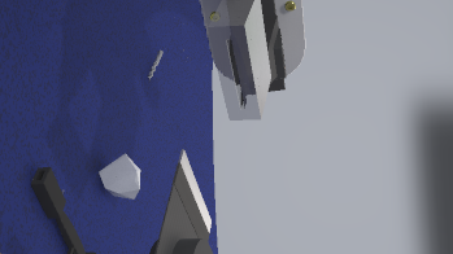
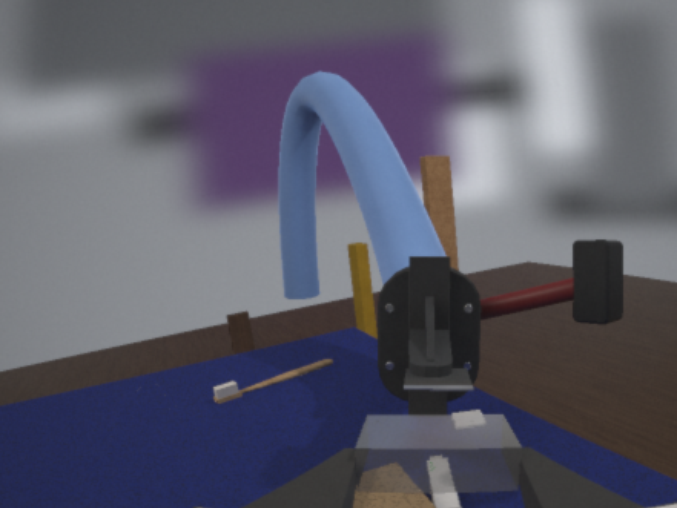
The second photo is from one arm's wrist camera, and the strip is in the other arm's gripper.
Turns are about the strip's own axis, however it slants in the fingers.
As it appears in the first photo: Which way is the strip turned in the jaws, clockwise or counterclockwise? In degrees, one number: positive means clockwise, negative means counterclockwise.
0
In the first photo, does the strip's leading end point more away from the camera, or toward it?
Away
